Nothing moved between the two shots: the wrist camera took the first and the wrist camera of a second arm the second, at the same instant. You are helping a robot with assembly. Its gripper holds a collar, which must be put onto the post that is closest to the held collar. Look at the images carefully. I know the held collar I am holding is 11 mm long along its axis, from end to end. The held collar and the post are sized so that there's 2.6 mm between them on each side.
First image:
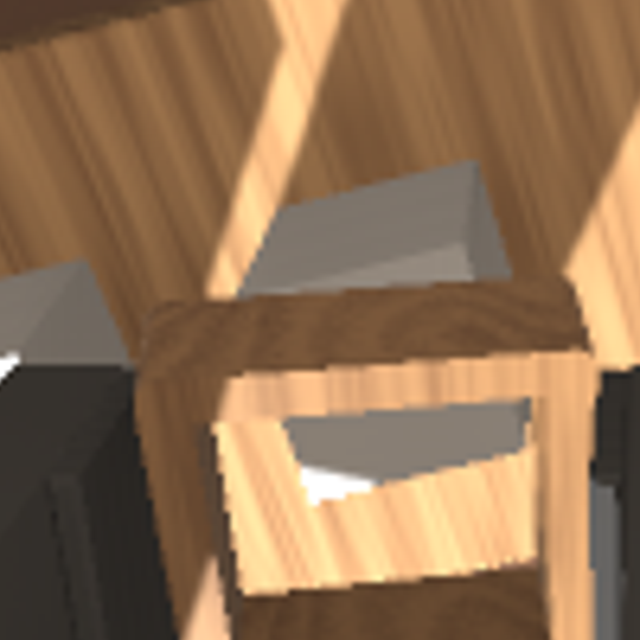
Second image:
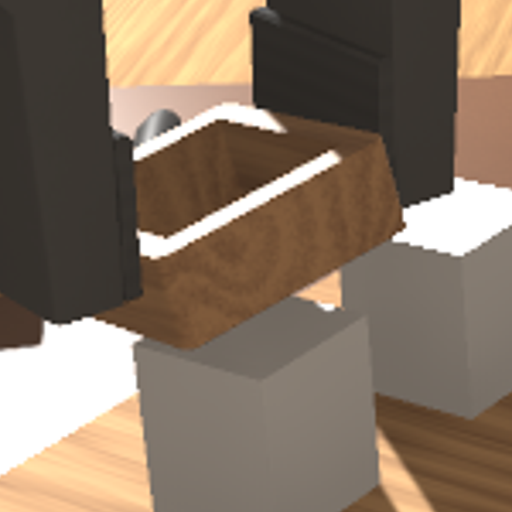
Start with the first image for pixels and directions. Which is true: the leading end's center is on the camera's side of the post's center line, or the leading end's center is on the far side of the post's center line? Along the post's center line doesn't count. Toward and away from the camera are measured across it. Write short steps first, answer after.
The first image: leading end at (379, 461), post at (384, 378)
The second image: leading end at (222, 265), post at (249, 329)
Let g be the gap along the axis, d the offset away from the first image's camera, and s the offset to the right in the first image
s ≈ 1.1 mm
In the first image it looks 6.3 mm out along the axis: 0.44 g + 0.9 d - 0.01 s = 6.3
In the second image it looks 7.3 mm out along the axis: 0.9 g + 0.4 d - 0.13 s = 7.3
Solving: g = 6.6 mm, d = 3.8 mm
Final answer: far side
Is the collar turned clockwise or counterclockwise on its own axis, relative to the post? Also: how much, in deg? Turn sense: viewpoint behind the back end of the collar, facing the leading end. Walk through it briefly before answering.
Across its leading end, its midline runs from (175, 478) to (577, 444)
Matched to the post, that would run from (188, 517) to (571, 405)
So it's rolled about 14° clockwise
Final answer: 14 degrees clockwise
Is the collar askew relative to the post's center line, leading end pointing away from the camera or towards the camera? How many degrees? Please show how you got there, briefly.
If it were straight, the collar would be seen about 29° from end-on
It's seen about 35° from end-on
Its back end leans 35 - 29 = 6° away from the camera, so its leading end points towards the camera
Final answer: 6 degrees towards
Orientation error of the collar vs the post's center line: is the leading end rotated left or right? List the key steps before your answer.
Leading end at (379, 461)
10 mm back along its center line: (385, 540)
If it were straight, that would be at (365, 527)
The difference has a component of 22.7 px right
At about 14.13 px/mm, that's 22.7 / 14.13 = 1.6 mm
Its back end leans asin(1.6 / 10) = 9° that way, so its leading end points left
Final answer: left
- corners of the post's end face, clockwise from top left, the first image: (232, 301), (462, 243), (528, 450), (311, 502)
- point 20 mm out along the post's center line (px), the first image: (354, 502)
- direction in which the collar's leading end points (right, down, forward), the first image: [-0.17, -0.56, 0.81]
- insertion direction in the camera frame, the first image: [-0.04, -0.46, 0.89]
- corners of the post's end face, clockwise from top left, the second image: (131, 344), (239, 281), (366, 314), (261, 381)
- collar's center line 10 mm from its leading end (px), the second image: (196, 183)
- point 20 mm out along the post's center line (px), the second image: (231, 160)
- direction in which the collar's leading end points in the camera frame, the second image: [0.26, 0.87, 0.42]
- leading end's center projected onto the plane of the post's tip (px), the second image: (228, 318)
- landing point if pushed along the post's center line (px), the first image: (388, 423)
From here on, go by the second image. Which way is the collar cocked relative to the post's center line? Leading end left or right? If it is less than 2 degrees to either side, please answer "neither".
right
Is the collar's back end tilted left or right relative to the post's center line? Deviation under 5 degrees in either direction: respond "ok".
left
